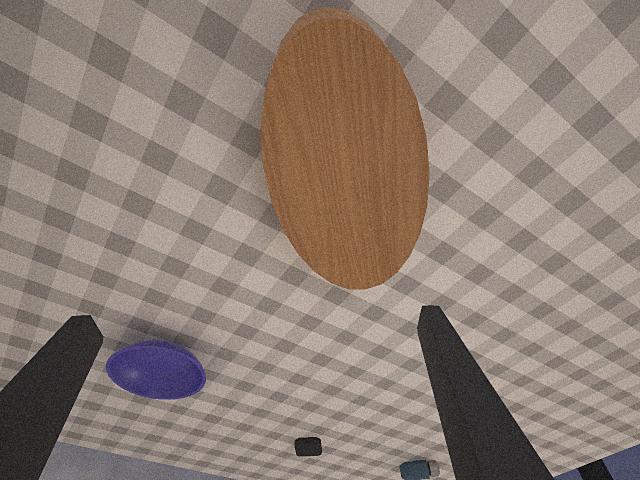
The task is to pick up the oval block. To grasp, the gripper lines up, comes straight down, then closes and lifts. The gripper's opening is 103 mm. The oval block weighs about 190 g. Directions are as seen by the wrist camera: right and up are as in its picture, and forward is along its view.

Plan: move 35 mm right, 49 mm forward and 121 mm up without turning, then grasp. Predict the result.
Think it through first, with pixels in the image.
Open fingertips: [239, 31] and [468, 26]
Their height above the table: 12 mm
Way in: clear.
The fingers overlap it by 19 mm from their tips.
They meet a corner or a slope.
That's too steep for friction to hold.
Answer: It slips out of the fingers as they lift.

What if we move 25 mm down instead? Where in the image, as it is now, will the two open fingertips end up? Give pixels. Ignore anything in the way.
[97, 403] and [419, 393]

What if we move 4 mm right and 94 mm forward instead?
[202, 288] and [382, 283]

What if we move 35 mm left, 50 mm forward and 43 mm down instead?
[84, 395] and [313, 388]
